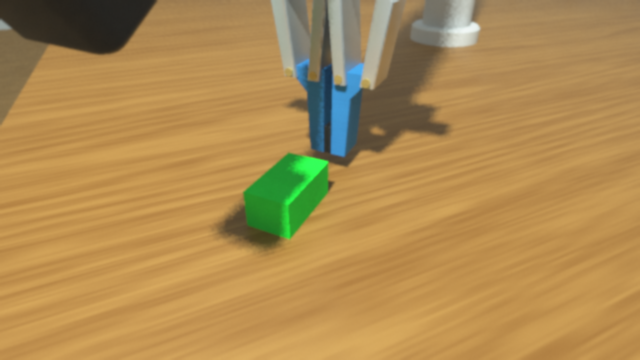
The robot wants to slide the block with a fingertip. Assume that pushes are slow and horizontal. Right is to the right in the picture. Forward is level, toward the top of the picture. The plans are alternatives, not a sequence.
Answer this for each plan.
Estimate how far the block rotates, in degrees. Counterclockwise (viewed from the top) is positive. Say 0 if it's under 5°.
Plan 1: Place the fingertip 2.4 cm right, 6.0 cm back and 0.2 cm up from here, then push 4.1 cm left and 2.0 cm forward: 22
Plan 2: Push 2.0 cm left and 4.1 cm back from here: 0
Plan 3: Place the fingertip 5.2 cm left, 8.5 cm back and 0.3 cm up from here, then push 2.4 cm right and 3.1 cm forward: 0
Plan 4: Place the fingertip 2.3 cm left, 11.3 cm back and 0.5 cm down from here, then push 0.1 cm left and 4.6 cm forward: 0
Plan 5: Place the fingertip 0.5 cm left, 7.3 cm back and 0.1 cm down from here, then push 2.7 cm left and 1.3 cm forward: -44
